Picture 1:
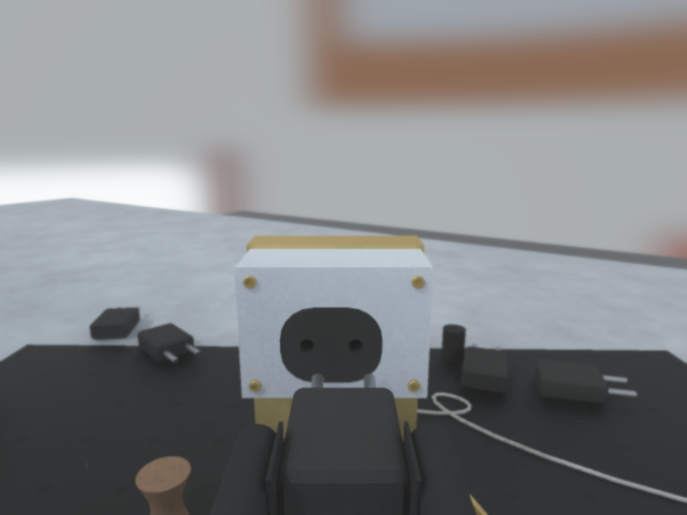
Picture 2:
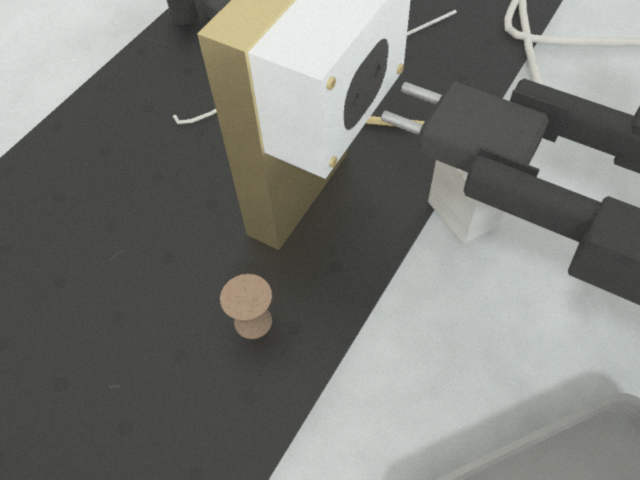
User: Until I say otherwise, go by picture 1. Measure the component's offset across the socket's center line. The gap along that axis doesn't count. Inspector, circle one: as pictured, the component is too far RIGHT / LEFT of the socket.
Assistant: Right
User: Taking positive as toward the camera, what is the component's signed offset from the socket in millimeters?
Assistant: -8 mm
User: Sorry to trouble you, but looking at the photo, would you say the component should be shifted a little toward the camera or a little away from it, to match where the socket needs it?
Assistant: toward
